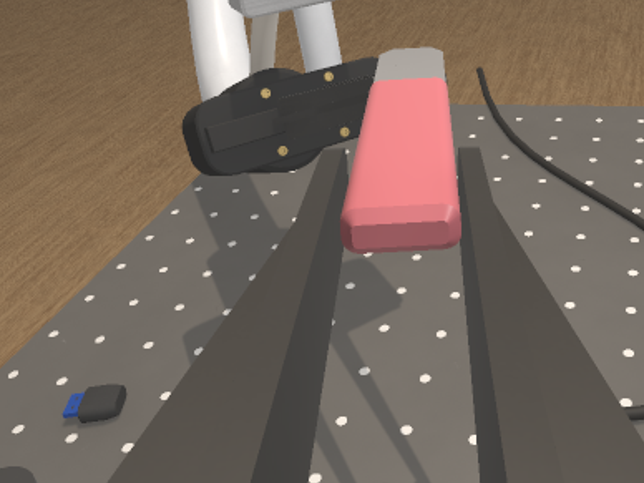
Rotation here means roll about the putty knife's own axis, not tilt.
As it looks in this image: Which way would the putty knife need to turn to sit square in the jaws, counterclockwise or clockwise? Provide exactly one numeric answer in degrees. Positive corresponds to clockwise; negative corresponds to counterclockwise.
3

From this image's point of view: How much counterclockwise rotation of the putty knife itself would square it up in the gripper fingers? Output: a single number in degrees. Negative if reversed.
-3
